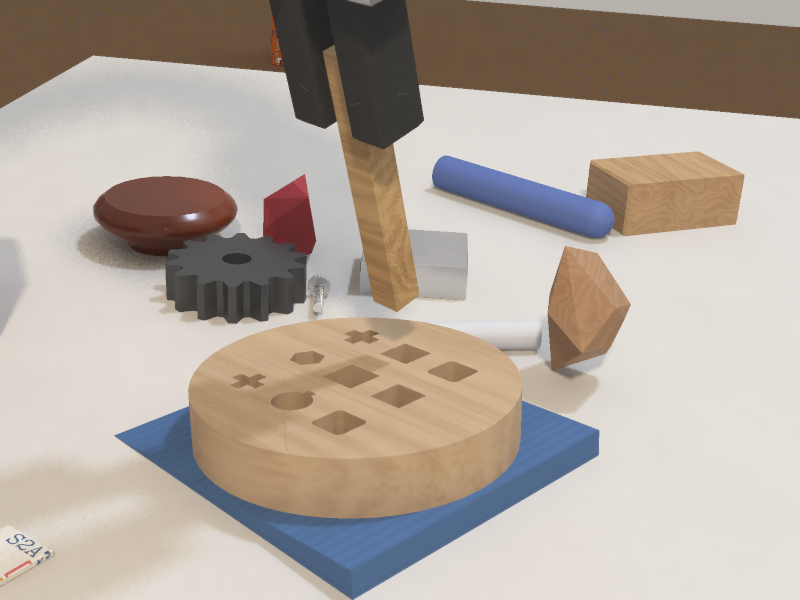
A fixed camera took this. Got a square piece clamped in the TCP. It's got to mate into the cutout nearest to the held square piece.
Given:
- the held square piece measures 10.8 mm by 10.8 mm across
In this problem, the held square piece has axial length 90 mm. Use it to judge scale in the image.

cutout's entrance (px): (405, 353)
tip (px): (396, 298)
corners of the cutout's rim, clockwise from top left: (379, 353), (405, 343), (431, 353), (406, 364)
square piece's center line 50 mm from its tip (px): (371, 168)
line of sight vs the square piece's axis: 54°
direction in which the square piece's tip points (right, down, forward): [0.15, 0.79, 0.60]
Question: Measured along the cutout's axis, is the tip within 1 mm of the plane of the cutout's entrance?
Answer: no
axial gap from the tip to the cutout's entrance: 21.8 mm
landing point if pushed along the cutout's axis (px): (397, 358)
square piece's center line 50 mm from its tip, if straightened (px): (395, 149)
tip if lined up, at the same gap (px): (405, 293)
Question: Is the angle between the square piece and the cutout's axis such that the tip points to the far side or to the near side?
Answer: far side
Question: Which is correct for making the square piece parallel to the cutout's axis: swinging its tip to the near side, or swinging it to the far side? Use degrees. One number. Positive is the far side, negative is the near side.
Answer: -16
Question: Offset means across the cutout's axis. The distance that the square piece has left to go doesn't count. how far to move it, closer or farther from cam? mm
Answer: farther, 4.5 mm
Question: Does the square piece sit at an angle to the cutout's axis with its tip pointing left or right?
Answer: right
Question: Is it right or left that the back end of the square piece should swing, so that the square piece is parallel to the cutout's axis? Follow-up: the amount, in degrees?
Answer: right, 8°
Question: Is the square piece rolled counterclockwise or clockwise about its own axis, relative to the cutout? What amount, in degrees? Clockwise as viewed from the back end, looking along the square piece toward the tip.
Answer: 0°
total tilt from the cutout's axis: 18°
